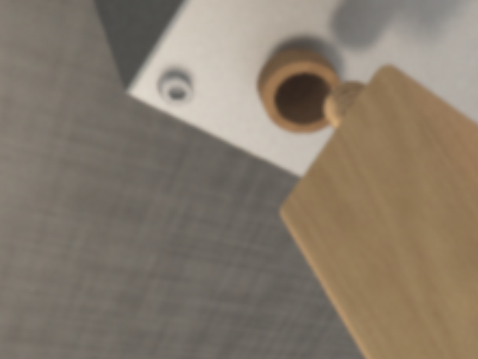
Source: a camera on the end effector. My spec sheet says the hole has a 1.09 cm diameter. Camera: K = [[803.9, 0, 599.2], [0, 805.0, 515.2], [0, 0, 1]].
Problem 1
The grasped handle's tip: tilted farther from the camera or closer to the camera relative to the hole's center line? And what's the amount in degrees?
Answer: farther, 2°
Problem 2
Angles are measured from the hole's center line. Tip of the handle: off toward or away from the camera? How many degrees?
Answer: Away, 2°
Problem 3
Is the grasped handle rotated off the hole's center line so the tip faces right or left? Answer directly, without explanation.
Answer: left
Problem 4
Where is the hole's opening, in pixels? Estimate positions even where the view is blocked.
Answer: [304, 99]
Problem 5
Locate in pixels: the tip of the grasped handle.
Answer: [349, 104]
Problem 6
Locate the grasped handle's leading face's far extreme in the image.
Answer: [359, 126]
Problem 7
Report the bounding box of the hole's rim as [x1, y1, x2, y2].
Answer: [273, 72, 334, 125]
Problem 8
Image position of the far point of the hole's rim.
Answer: [316, 122]
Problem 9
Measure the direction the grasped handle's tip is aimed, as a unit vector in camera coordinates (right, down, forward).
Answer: [-0.51, -0.79, 0.34]
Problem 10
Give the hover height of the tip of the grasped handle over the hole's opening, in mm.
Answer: 6.3 mm
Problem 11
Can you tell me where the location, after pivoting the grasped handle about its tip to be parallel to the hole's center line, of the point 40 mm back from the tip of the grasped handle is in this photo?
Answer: [429, 273]
